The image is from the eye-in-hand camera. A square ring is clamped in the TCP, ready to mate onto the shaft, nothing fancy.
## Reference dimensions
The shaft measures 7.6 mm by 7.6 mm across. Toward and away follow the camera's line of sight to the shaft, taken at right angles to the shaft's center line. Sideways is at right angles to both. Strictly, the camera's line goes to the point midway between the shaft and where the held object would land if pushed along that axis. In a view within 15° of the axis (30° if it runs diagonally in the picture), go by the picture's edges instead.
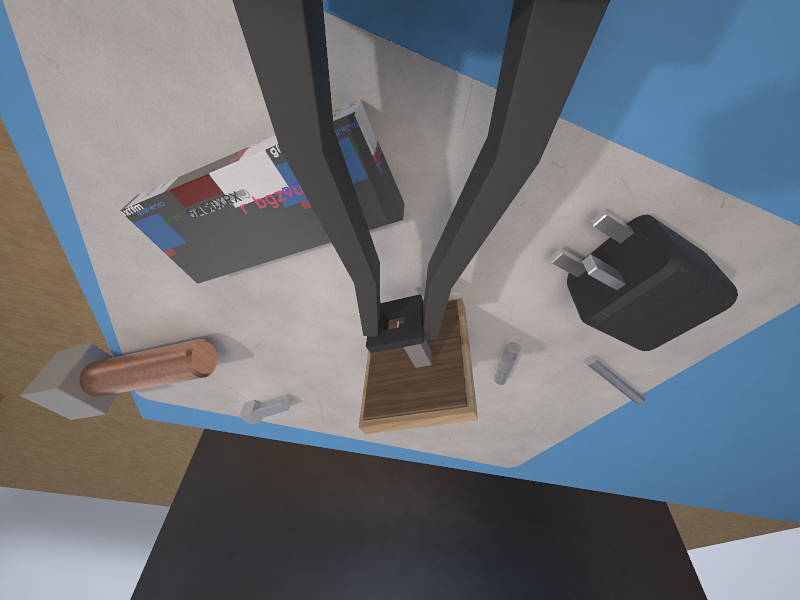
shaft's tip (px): (404, 325)
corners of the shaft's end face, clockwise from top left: (398, 321), (410, 318), (410, 328), (398, 331)
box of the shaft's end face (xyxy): [398, 318, 410, 331]
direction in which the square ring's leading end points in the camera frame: [0.34, 0.66, 0.66]
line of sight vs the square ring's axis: 45°

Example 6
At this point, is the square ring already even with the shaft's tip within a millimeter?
yes
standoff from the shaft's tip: 0.2 mm
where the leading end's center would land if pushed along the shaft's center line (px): (398, 326)
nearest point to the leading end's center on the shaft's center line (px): (404, 324)

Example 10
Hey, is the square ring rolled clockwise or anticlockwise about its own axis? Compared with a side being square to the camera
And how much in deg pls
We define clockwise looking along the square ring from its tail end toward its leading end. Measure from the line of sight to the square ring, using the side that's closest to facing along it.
25° clockwise
